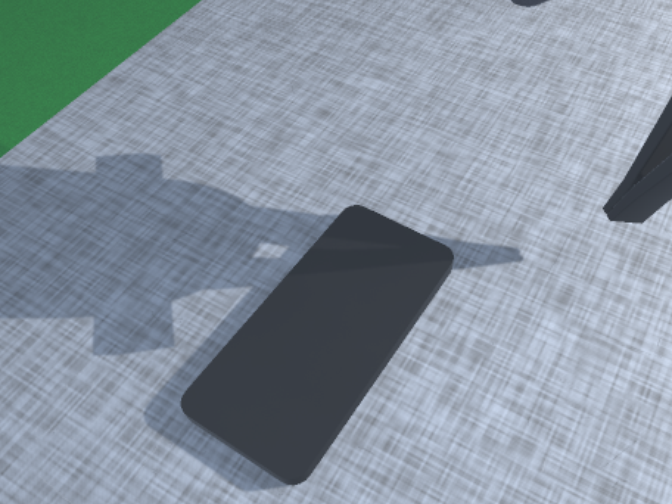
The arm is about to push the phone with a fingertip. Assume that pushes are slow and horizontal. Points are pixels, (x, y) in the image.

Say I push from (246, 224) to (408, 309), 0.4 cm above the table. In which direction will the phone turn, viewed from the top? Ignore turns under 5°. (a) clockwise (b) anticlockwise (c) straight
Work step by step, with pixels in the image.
In the image, it goes mostly right.
The center of mass is at (328, 327).
The push's line passes above the center of mass.
Pushing right, above the center of mass, turns it clockwise.
Answer: a
